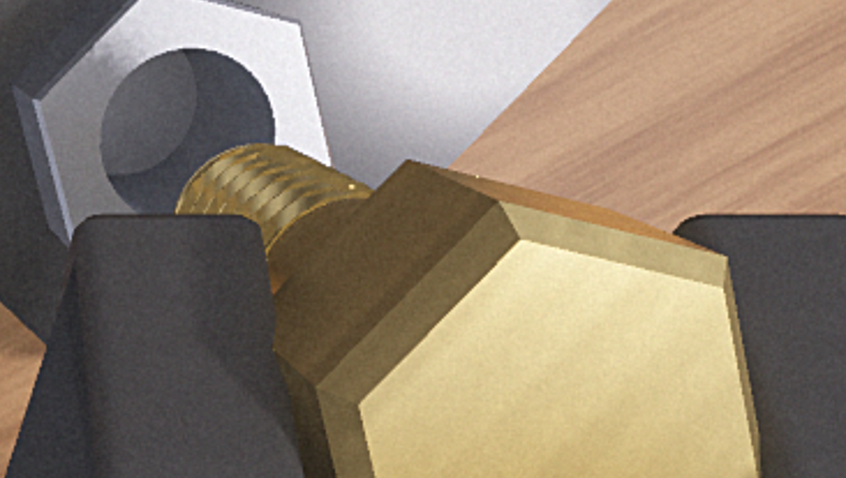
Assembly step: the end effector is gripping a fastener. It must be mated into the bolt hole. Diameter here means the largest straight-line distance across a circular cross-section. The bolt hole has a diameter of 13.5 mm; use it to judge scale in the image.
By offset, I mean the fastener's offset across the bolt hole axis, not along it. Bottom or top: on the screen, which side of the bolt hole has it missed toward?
bottom
